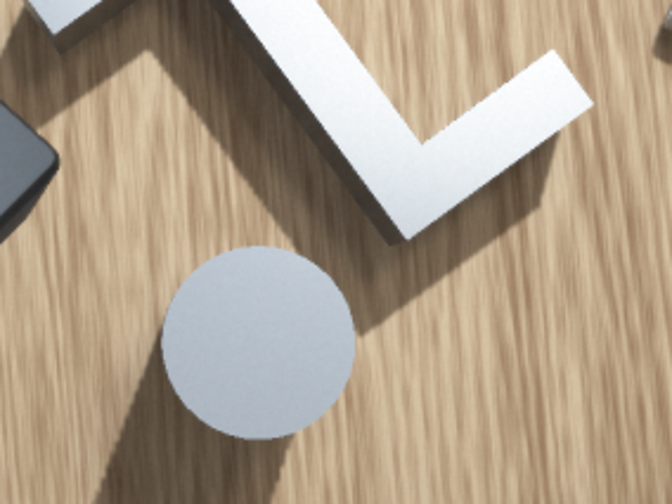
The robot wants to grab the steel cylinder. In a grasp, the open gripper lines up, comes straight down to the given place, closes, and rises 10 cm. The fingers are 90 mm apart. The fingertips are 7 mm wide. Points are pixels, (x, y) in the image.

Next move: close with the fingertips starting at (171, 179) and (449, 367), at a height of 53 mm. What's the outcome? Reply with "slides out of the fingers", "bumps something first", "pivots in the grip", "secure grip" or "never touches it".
slides out of the fingers
